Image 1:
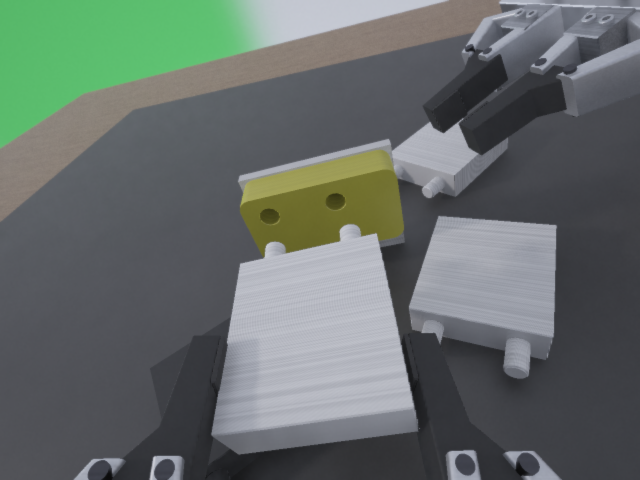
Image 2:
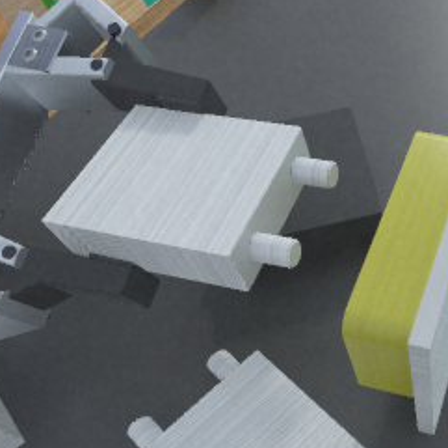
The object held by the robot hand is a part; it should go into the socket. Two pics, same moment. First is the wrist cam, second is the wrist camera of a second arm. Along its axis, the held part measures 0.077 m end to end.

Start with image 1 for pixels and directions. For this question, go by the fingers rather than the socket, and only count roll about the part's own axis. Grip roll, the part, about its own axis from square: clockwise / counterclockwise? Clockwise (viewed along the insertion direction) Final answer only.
Counterclockwise
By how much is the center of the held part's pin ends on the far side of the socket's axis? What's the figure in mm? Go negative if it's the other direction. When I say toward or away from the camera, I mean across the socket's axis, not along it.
-3
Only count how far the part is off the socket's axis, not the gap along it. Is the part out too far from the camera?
No
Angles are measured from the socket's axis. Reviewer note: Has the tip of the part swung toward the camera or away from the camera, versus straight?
The tip has swung 2° toward the camera.
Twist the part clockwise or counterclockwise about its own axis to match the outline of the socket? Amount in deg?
Clockwise, 1 degree
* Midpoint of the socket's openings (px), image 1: [302, 209]
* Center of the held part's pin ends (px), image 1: [312, 239]
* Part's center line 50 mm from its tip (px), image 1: [314, 344]
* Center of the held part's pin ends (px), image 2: [315, 212]
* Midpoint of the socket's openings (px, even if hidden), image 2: [395, 217]
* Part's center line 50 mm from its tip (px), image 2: [176, 189]
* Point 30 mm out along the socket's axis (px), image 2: [306, 200]
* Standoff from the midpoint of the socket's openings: 25 mm
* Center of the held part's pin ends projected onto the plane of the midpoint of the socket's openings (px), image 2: [390, 227]
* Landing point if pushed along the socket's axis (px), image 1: [311, 205]
